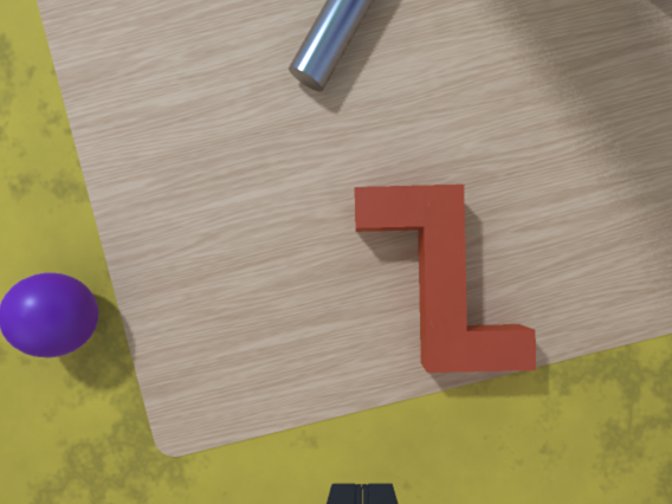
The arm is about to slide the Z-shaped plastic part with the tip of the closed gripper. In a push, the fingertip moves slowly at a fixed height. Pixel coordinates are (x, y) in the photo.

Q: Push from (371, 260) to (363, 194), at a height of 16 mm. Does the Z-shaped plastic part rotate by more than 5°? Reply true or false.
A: true

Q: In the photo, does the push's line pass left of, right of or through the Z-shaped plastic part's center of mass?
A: Left of it

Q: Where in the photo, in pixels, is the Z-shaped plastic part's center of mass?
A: (441, 278)

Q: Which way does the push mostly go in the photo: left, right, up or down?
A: up
